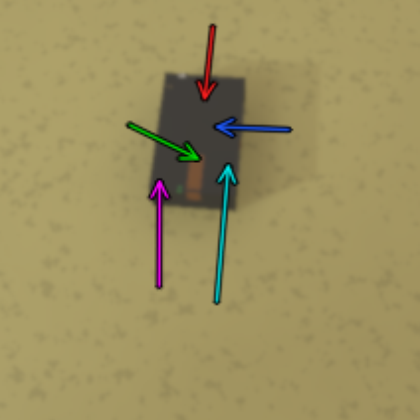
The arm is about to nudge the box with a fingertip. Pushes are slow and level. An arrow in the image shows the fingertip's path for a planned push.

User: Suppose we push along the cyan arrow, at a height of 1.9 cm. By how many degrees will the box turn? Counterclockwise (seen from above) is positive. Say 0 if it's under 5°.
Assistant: 7
